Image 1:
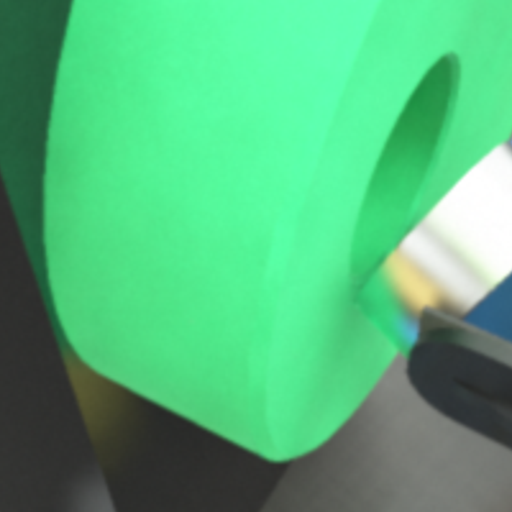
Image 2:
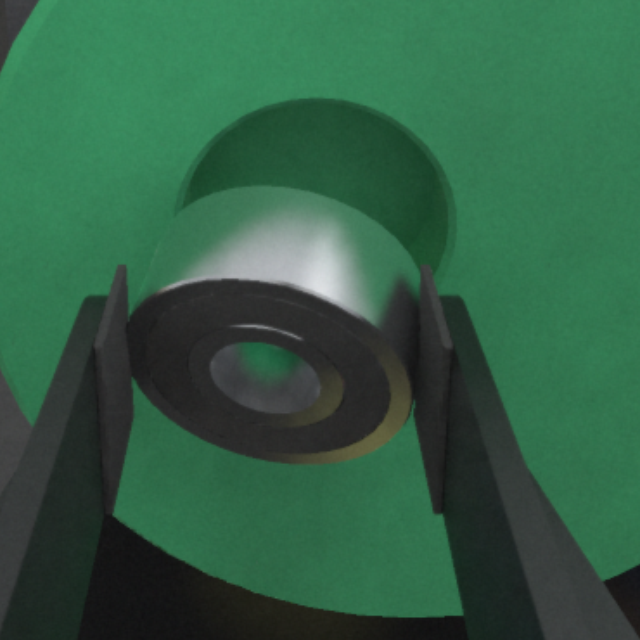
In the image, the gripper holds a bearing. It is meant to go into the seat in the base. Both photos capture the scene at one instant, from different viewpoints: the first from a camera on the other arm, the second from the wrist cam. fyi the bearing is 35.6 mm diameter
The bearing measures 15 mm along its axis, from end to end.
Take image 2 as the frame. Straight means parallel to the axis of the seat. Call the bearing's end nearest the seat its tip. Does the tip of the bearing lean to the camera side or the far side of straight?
It leans to the camera side, by 18°.
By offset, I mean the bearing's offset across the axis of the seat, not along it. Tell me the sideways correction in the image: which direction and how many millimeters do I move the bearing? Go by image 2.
Right, 3.8 mm
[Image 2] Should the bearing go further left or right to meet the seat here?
right
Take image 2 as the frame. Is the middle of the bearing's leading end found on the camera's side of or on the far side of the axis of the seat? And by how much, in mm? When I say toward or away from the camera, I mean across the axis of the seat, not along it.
Far side, 4.4 mm
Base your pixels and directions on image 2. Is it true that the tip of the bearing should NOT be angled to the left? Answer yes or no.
no
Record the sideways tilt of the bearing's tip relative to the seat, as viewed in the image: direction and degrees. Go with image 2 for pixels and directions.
Right, 12°
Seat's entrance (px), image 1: (405, 173)
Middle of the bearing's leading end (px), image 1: (429, 224)
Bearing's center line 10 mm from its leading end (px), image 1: (472, 267)
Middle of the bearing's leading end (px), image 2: (288, 286)
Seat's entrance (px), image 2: (314, 231)
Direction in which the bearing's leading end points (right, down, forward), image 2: [0.20, -0.61, 0.77]
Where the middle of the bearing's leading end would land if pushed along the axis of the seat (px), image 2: (288, 260)
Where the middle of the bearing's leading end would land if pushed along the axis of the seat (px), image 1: (392, 207)
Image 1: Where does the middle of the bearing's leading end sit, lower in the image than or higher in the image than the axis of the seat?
Lower
